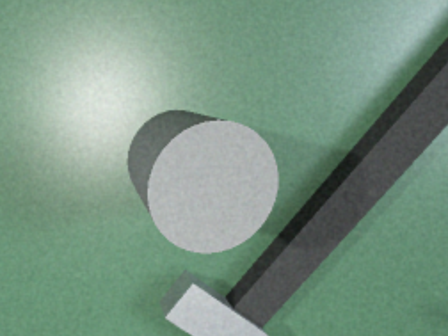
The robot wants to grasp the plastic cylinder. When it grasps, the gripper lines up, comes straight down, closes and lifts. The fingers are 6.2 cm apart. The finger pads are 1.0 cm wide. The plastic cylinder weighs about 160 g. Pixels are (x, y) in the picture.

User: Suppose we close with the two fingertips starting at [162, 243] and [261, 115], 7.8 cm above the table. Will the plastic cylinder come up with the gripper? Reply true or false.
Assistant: true
